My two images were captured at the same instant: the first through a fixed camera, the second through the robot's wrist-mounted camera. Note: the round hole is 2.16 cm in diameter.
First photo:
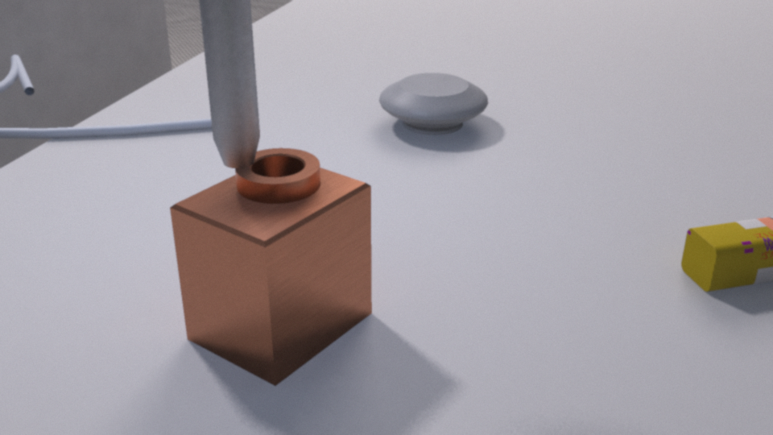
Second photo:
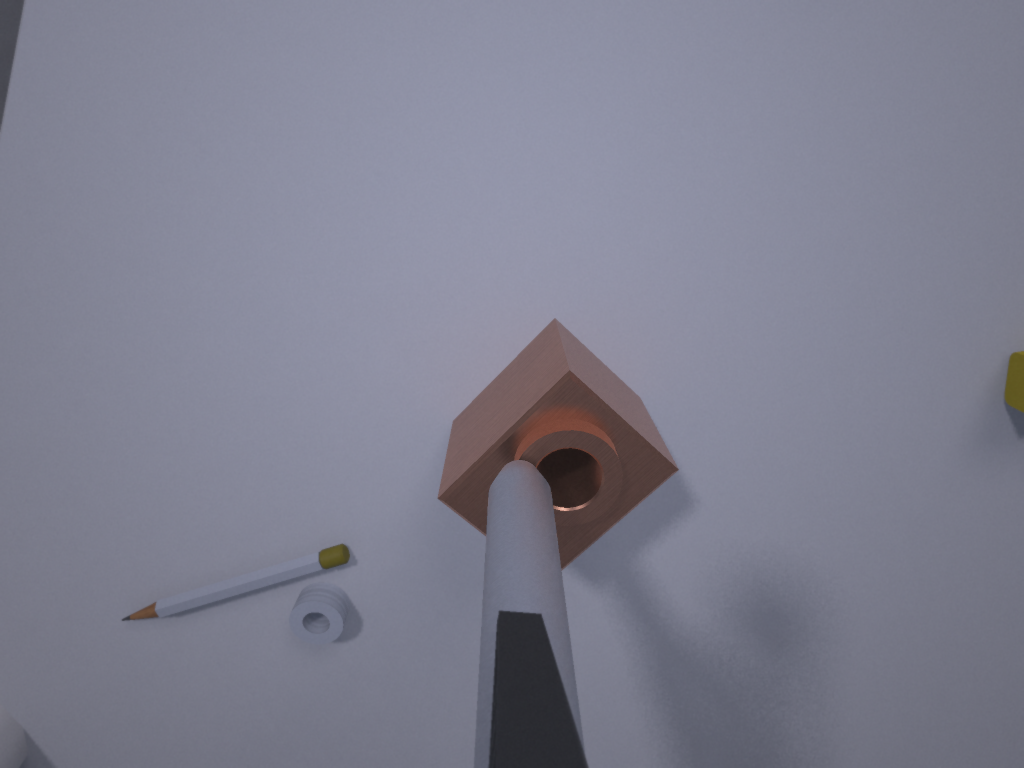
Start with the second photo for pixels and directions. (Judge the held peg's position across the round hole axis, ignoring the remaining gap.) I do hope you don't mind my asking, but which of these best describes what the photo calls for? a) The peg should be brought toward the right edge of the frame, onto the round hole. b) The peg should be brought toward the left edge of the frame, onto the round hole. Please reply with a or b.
a
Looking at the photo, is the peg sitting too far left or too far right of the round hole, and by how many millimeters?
Too far left, 15.3 mm
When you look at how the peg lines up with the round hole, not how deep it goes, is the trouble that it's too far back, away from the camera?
No
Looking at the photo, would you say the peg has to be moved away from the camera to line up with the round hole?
Yes
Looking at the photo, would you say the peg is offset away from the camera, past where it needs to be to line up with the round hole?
No
